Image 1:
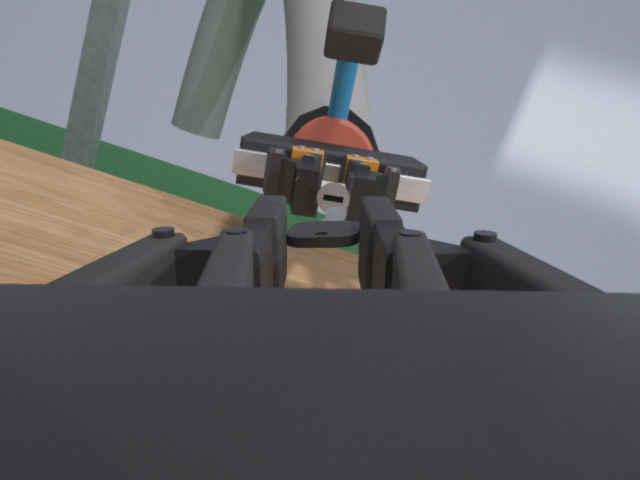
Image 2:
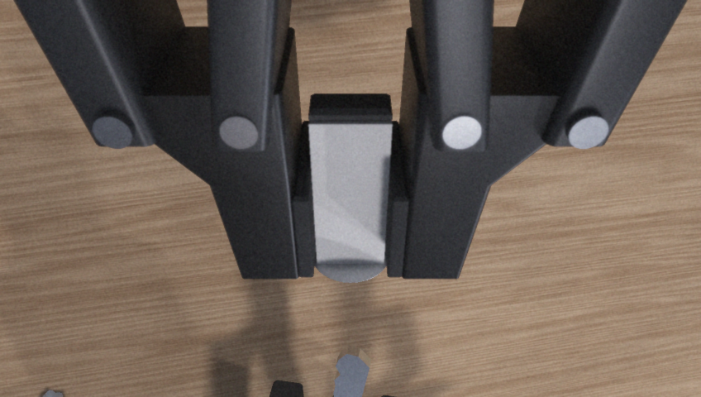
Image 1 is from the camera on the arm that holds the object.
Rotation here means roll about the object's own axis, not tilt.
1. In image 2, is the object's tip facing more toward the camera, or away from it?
Toward
